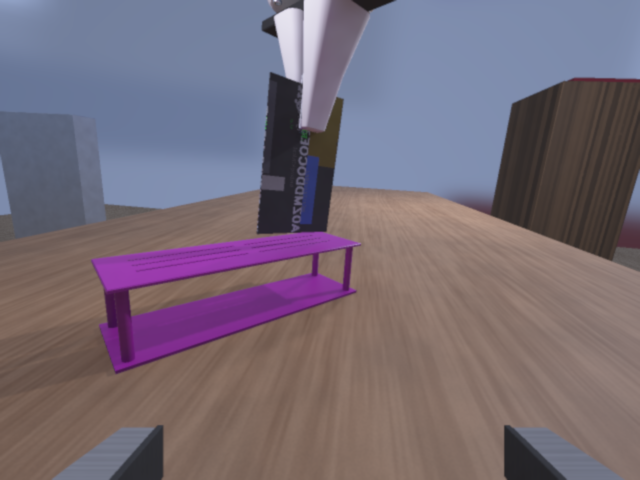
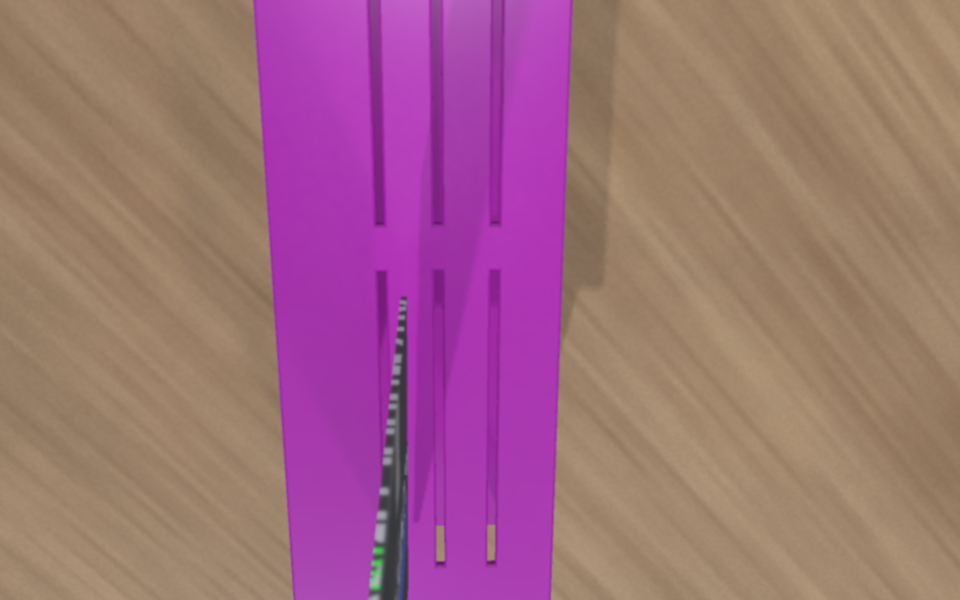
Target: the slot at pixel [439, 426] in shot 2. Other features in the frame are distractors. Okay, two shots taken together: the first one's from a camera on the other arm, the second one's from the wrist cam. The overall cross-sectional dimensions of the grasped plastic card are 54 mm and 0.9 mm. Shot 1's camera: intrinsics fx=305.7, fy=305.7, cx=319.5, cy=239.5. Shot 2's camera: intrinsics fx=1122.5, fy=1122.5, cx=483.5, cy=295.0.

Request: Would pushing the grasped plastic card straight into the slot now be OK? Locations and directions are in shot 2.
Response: No. Tilt the grasped plastic card's back end 4° toward the camera, pivoting on its tip. Move the grasped plastic card 5.4 mm right. Then slide it straight in.
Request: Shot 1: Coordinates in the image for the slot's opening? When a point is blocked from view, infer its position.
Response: (289, 242)
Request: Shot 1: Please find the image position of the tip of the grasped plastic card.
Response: (294, 232)
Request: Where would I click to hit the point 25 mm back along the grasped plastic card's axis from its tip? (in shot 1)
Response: (298, 193)
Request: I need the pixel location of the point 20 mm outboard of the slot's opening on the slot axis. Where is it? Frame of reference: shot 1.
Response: (290, 211)
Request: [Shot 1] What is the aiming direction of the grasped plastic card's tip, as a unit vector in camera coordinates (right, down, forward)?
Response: [-0.12, 0.97, 0.20]
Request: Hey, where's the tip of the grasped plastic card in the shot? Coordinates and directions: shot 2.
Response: (404, 450)
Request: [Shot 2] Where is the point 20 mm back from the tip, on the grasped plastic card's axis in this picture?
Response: (398, 530)
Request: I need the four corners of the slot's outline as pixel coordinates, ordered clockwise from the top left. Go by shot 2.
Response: (433, 276), (442, 276), (444, 561), (436, 561)
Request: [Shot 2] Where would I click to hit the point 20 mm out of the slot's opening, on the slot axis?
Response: (439, 492)
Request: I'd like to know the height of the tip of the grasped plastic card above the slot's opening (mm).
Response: 7.4
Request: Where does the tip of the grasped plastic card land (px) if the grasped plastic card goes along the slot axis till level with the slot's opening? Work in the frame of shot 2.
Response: (406, 427)
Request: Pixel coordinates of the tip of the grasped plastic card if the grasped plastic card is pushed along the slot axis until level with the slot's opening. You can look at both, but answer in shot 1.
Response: (294, 244)
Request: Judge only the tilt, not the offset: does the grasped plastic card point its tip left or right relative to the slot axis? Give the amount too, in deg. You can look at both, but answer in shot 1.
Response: 4° left
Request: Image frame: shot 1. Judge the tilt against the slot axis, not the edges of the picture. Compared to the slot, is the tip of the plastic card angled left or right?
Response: Left.
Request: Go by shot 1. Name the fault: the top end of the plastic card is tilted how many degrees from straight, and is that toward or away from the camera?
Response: 2 degrees away from the camera
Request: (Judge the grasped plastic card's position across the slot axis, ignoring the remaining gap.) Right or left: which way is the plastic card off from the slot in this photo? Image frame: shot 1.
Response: It's off to the right.
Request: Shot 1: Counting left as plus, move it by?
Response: 3.3 mm
